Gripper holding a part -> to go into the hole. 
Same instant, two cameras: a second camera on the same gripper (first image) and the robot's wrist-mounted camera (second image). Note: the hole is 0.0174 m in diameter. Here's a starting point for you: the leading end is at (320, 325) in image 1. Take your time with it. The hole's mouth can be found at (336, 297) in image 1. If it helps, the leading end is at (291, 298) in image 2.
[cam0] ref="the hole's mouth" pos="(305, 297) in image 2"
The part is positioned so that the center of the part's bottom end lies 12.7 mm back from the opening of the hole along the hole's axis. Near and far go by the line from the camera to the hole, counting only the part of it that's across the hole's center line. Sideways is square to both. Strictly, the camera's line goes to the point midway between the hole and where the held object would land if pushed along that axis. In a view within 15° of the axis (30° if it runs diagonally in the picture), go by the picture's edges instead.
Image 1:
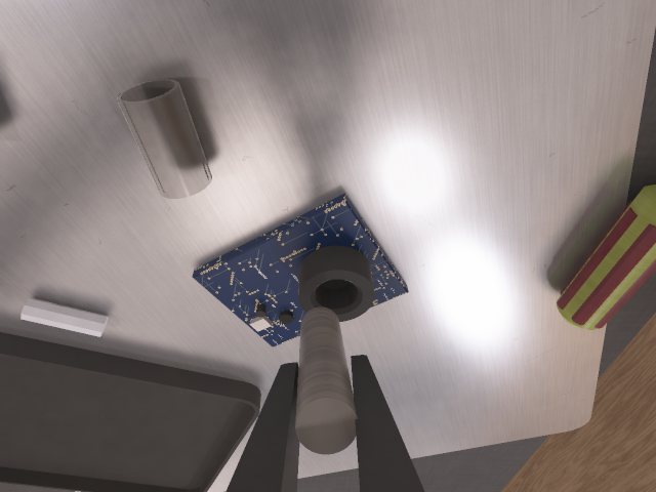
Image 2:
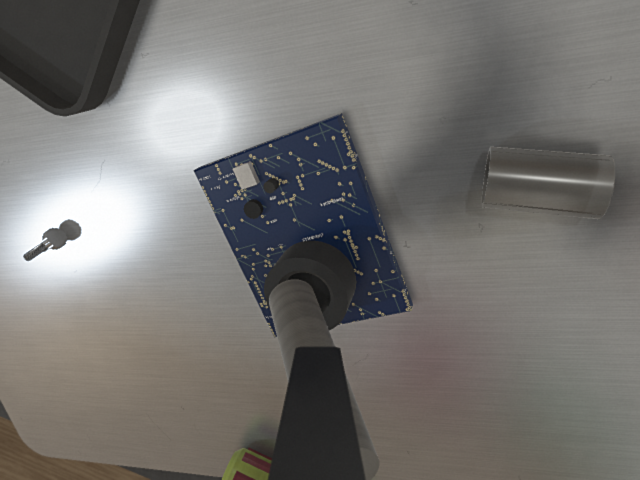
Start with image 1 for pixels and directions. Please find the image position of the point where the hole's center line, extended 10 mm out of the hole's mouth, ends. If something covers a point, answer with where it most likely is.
(338, 317)
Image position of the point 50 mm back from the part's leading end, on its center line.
(325, 398)
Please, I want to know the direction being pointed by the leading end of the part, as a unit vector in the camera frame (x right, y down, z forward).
[-0.04, -0.19, 0.98]
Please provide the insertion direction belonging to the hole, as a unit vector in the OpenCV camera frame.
[-0.04, -0.65, 0.76]
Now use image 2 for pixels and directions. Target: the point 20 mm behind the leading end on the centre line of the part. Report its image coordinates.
(304, 340)
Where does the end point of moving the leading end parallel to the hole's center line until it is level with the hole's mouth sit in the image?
(303, 279)
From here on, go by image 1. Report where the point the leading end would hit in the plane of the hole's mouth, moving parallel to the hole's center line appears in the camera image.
(319, 300)
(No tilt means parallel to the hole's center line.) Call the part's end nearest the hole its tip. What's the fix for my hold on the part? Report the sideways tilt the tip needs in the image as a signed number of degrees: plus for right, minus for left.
2°
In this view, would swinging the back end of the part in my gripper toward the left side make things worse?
No
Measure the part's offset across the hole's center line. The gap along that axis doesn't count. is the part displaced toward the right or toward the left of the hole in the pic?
toward the left
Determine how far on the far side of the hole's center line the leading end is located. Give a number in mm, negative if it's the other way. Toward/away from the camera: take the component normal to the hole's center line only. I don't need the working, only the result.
1.0
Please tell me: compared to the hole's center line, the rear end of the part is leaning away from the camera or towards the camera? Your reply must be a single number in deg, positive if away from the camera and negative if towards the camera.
-29
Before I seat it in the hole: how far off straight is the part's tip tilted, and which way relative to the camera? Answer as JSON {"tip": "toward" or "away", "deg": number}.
{"tip": "away", "deg": 29}
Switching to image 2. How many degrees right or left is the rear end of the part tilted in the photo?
28° right.
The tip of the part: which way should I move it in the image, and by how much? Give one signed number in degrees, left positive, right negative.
-28°
